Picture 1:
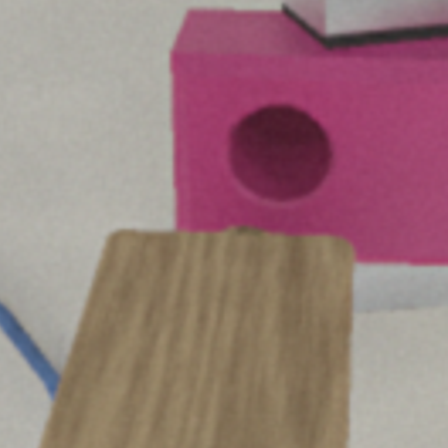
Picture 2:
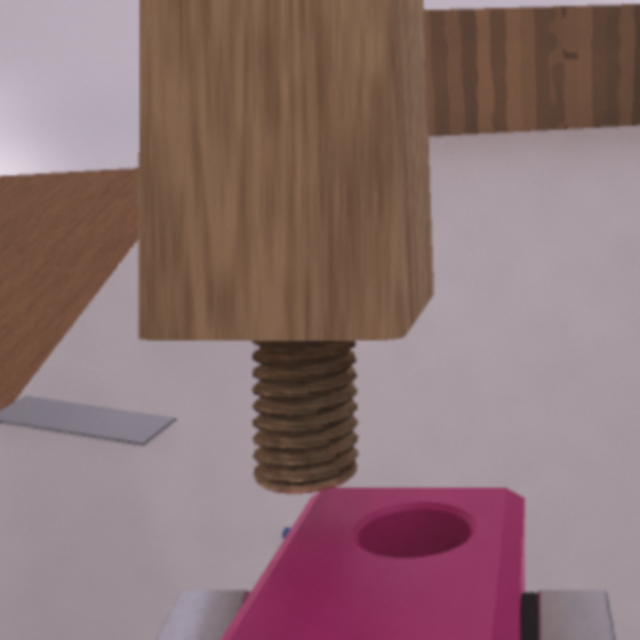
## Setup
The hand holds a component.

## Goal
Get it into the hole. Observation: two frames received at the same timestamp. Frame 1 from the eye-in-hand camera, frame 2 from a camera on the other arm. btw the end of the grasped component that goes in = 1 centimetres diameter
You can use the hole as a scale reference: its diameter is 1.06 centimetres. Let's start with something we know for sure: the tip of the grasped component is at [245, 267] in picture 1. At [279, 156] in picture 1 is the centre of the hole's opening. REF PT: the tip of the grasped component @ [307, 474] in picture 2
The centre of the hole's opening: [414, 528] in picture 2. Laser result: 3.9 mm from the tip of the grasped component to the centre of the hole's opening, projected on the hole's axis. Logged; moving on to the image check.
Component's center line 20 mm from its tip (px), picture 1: [226, 363]
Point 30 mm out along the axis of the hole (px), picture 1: [254, 289]
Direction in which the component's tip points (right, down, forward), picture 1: [0.03, -0.45, 0.89]
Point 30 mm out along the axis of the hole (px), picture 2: [411, 209]
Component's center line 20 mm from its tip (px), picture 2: [303, 270]
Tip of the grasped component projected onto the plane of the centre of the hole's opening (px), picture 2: [307, 513]
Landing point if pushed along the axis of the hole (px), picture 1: [249, 251]

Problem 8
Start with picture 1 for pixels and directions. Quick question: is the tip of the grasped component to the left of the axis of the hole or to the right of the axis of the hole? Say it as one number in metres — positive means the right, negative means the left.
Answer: -0.0012

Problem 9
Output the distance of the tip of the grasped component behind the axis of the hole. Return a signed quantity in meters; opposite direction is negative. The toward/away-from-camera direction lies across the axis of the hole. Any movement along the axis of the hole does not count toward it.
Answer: 0.0113

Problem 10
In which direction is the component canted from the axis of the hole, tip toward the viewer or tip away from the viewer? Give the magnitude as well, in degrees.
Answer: 0.0°
